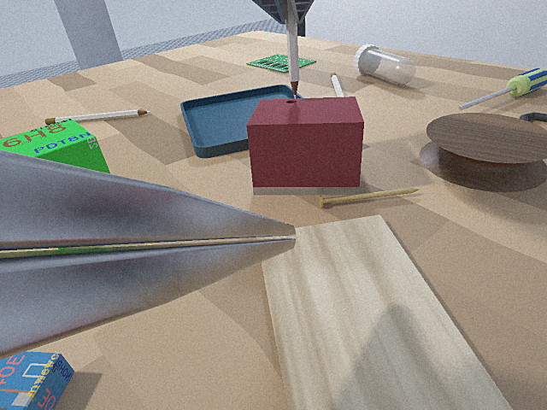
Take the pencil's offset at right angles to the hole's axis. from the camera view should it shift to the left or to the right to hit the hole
to the left

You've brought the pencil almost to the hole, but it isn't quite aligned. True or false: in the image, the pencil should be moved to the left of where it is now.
True
